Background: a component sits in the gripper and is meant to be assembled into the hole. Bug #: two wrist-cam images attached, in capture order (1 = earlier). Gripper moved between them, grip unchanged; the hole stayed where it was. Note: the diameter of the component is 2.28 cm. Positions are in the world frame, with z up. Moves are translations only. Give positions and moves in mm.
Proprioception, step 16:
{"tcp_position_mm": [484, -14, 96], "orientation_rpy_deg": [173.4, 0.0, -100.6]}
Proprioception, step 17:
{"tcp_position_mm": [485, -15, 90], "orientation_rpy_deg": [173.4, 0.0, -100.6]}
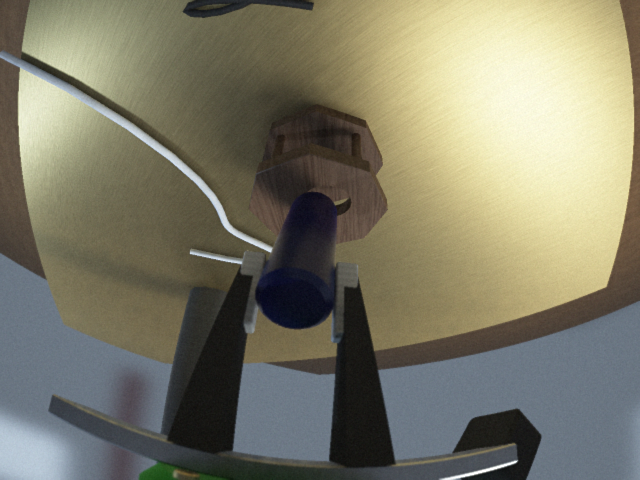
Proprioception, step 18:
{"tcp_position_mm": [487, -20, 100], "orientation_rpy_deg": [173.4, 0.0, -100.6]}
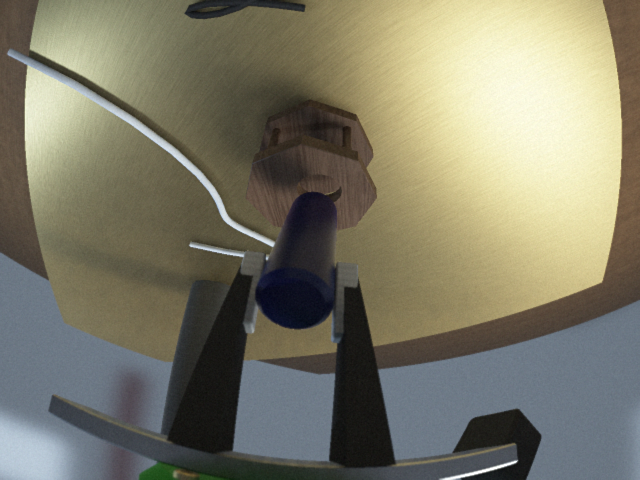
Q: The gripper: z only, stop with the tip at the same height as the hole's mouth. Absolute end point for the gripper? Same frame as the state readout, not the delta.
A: [487, -20, 85]

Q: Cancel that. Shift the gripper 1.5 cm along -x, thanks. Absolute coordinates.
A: [472, -20, 100]

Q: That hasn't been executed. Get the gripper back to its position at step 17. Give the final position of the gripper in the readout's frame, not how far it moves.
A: [485, -15, 90]
